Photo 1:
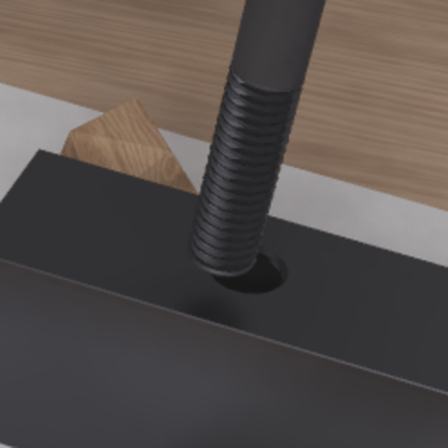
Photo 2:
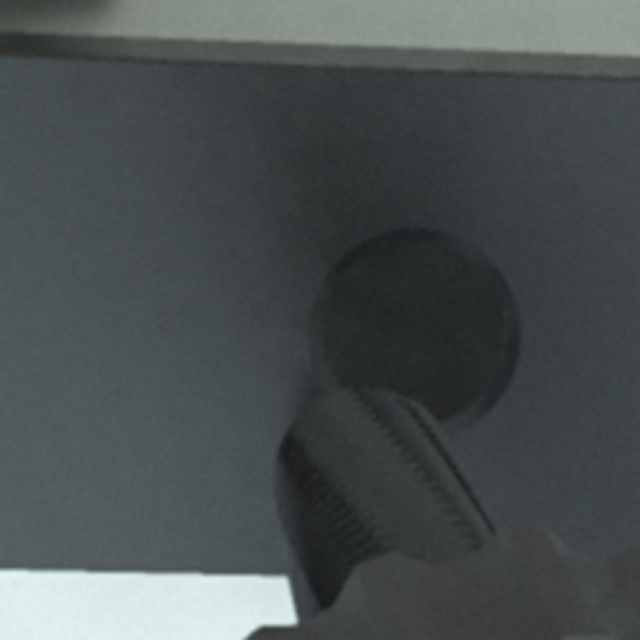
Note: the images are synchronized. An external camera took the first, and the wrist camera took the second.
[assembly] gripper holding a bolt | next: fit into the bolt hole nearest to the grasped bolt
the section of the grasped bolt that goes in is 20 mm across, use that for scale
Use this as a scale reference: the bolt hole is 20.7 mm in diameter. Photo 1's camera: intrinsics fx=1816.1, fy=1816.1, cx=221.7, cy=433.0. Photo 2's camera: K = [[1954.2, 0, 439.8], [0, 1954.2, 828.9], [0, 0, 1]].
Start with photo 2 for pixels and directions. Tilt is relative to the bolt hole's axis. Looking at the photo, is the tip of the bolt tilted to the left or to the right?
To the left.
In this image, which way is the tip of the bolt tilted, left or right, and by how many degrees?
Left, 4 degrees
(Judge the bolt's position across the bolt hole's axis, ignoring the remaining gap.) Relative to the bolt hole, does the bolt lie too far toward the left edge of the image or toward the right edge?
It lies too far toward the left edge.
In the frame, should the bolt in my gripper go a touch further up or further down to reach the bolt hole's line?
up
